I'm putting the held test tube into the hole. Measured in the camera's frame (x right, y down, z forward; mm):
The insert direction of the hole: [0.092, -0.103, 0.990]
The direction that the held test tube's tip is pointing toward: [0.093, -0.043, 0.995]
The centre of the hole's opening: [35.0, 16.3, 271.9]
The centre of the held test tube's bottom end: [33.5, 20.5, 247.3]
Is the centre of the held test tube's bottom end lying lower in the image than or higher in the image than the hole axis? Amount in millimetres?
lower, 1.7 mm
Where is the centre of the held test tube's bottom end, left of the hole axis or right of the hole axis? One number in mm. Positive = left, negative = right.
-0.8
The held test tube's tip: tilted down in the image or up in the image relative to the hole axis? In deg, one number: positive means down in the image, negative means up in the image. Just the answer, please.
3
